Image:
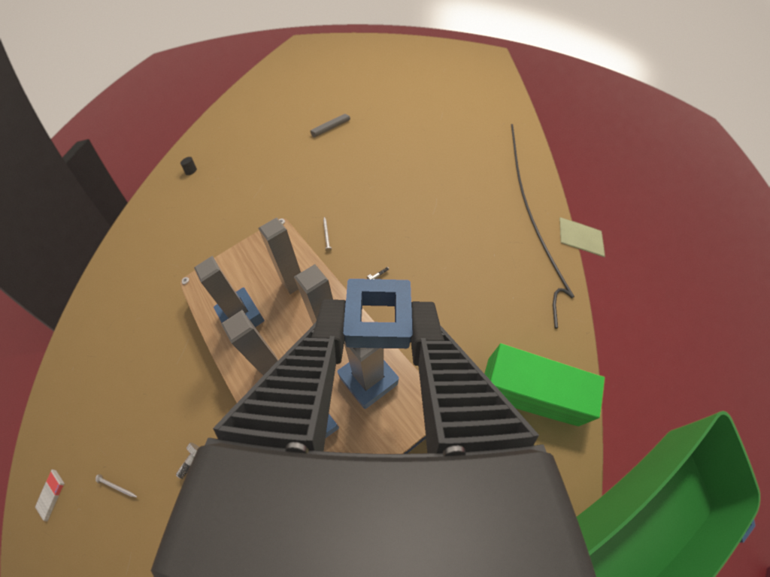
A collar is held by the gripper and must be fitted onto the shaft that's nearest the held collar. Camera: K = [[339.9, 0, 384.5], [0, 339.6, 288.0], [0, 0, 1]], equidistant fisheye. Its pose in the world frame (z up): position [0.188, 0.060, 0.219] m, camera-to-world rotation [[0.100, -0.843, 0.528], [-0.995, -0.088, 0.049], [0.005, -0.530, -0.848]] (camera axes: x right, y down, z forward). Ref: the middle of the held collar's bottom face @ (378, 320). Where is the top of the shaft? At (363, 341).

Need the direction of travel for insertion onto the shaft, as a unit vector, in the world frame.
[0.00, 0.00, -1.00]
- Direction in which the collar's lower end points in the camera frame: [-0.03, 0.55, 0.84]

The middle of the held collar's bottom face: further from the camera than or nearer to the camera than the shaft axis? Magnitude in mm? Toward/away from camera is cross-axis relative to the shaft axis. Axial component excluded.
5 mm further

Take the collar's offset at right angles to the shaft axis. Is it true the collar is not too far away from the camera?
No
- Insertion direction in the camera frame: [0.00, 0.53, 0.85]

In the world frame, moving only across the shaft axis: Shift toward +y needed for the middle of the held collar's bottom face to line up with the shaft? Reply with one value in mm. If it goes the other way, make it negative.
+6

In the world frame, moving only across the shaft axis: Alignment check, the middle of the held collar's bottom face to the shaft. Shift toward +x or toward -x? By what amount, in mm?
6 mm -x

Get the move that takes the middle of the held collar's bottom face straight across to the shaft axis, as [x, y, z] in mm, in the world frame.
[-6.2, 5.8, 0.0]

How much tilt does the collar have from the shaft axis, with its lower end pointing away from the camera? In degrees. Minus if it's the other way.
-1
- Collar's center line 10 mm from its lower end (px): (378, 308)
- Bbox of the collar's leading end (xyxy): [345, 293, 409, 349]
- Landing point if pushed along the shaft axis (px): (378, 330)
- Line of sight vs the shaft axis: 23°
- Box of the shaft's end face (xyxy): [346, 326, 380, 358]
